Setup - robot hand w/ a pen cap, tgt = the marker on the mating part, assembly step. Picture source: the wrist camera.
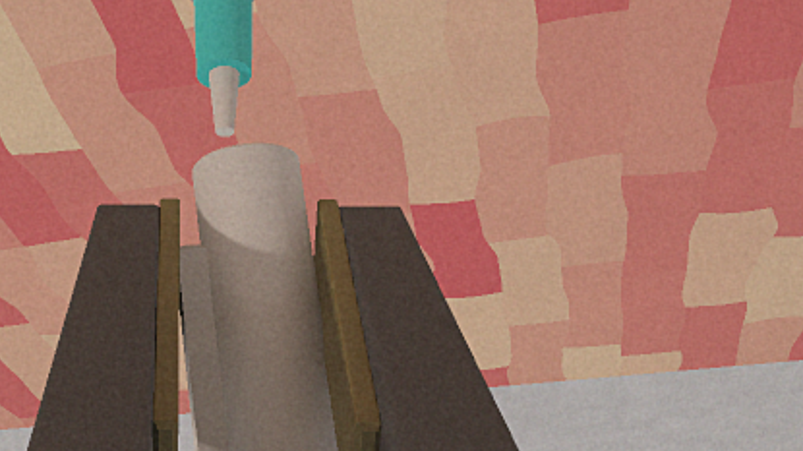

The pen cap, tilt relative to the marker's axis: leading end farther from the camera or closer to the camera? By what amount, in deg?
8.5° closer
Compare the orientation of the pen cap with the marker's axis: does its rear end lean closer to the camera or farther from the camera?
Farther
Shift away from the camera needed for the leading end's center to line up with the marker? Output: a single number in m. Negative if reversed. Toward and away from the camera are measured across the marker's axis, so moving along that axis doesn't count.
0.0079
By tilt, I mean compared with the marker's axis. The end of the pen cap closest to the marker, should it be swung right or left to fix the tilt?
It should be swung right.
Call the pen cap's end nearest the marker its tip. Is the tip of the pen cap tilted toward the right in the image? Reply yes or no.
no
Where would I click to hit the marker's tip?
(224, 131)
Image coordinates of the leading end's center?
(245, 163)
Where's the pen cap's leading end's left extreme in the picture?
(191, 169)
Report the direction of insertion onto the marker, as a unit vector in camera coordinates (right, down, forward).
[0.01, -0.87, 0.49]
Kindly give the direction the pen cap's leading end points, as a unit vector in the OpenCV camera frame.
[-0.09, -0.93, 0.36]
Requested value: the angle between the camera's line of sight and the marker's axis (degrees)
57.8
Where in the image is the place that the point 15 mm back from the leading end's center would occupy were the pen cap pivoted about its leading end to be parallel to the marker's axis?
(248, 318)
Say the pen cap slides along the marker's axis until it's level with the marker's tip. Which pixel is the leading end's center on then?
(243, 85)
